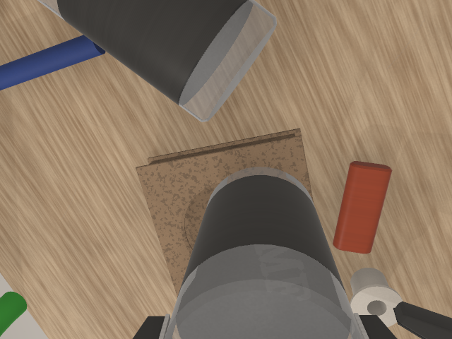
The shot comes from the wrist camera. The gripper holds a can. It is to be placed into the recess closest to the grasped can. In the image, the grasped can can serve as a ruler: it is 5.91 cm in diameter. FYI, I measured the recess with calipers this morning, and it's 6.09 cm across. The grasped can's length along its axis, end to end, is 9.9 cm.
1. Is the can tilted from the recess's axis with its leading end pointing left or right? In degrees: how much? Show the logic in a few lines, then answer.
Leading end at [260, 216]
50 mm back along its center line: [260, 270]
If it were straight, that would be at [251, 269]
The difference has a component of 9.7 px right
At about 2.42 px/mm, that's 9.7 / 2.42 = 4.0 mm
Its rear end leans asin(4.0 / 50) = 5° that way, so its leading end points left
Answer: 5 degrees left
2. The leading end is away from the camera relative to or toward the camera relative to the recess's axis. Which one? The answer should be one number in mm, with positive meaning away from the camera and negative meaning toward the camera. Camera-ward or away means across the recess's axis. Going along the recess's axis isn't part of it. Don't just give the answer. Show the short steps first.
Leading end at [260, 216], recess at [234, 230]
Gap along the axis ≈ 6.4 mm
Pushed straight in, it lands at [260, 211]
Its miss has a component of 24.9 px toward the camera
Scale that way ≈ 1.56 px/mm
Offset = 24.9 / 1.56 = 16.0 mm
Answer: -16.0
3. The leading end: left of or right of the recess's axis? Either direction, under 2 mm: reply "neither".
Right
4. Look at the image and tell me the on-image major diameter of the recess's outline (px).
104
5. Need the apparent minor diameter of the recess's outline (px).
92
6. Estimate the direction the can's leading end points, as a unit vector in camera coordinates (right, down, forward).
[0.07, -0.32, 0.95]
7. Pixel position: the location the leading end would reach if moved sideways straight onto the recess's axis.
[232, 236]
